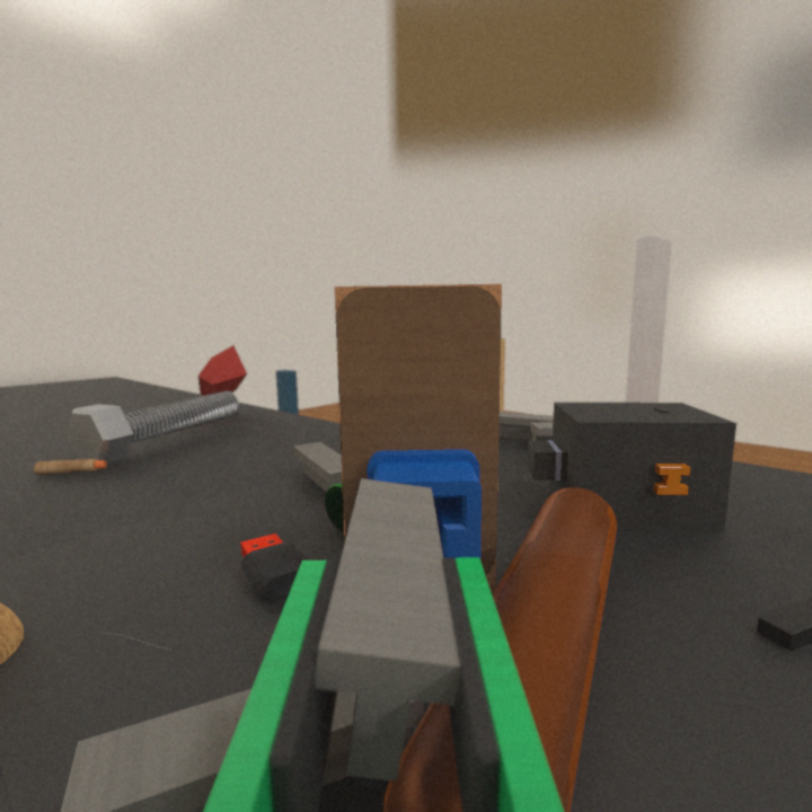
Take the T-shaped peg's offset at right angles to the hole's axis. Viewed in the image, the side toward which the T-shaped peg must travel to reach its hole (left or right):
Right

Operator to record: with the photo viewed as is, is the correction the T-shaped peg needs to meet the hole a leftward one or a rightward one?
Rightward

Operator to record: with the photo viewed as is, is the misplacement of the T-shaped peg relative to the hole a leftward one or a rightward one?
Leftward

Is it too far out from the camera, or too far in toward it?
Too far in toward the camera, 8.8 mm.

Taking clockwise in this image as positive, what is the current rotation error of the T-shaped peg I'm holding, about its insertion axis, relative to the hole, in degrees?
+9.0°

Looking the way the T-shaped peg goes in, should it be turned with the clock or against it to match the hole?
Against it

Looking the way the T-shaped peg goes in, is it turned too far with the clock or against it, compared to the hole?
With it
